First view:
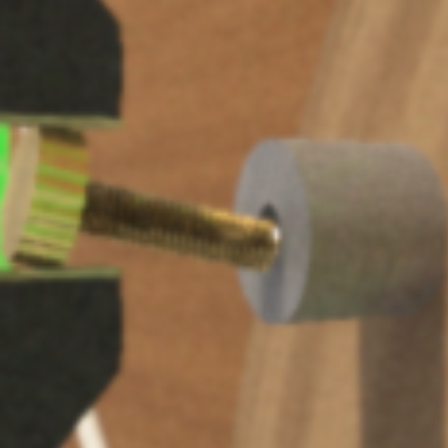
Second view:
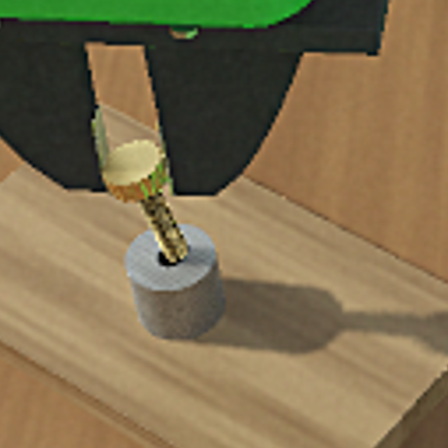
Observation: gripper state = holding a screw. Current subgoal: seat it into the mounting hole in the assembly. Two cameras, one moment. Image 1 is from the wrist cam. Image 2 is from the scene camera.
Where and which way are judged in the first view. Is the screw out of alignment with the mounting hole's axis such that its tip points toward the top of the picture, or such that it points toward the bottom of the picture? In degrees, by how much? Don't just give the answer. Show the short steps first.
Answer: Tip at [266, 247]
20 mm back along its center line: [74, 204]
If it were straight, that would be at [70, 252]
The difference has a component of 48.7 px toward the top of the picture
At about 11.89 px/mm, that's 48.7 / 11.89 = 4.1 mm
Its tail end leans asin(4.1 / 20) = 12° that way, so its tip points toward the bottom of the picture
Answer: Down, 12°
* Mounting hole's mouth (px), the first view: [268, 232]
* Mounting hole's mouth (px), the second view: [170, 256]
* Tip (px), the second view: [177, 251]
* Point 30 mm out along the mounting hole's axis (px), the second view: [146, 151]
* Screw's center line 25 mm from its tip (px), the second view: [132, 164]
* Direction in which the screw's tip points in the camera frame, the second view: [0.23, 0.68, 0.70]
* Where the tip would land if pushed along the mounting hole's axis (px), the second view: [178, 254]
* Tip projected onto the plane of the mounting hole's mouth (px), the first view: [272, 247]
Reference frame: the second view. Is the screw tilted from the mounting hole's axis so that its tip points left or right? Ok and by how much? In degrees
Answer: Right, 11°
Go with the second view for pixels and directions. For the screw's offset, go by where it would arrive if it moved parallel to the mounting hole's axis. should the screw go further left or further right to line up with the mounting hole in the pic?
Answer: further left
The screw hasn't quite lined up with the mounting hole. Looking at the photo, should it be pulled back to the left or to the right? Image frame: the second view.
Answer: It should be pulled back to the left.
